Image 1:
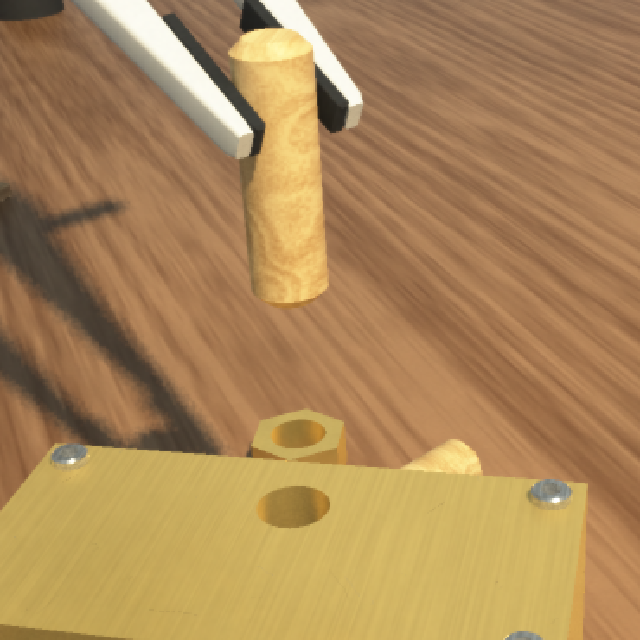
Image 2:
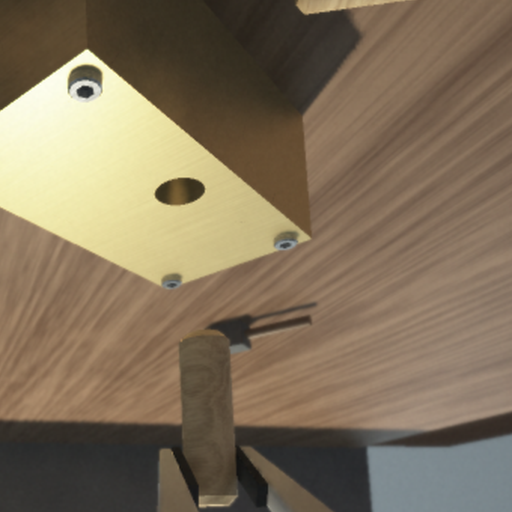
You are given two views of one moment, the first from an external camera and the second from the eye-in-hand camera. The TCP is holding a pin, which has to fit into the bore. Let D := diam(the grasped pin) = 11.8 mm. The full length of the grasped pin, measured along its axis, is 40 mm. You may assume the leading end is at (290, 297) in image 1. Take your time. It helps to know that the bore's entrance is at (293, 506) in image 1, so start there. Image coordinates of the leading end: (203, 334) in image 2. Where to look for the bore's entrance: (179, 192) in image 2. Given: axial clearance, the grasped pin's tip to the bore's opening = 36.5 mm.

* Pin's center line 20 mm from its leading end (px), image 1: (280, 173)
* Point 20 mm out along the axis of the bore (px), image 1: (283, 401)
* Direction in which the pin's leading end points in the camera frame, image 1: [0.06, 0.87, 0.49]
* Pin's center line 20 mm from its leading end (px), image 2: (207, 418)
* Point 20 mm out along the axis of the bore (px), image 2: (183, 270)
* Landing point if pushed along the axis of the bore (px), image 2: (195, 189)
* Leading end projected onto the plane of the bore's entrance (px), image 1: (308, 495)

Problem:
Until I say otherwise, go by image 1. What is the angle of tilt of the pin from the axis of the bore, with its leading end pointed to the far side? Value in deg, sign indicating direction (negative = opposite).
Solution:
1

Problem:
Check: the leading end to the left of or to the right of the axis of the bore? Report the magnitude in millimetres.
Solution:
2.7 mm right

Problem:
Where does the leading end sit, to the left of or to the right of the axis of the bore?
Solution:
Right

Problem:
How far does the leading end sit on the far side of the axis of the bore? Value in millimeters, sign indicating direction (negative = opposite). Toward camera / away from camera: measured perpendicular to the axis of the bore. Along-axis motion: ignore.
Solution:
2.8

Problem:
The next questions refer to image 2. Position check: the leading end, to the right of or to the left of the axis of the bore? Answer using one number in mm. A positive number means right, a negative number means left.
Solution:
3.9

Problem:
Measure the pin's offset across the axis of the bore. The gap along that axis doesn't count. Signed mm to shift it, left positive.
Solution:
3.9 mm

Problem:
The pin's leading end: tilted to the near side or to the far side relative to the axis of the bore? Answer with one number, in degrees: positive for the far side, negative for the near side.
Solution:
-1
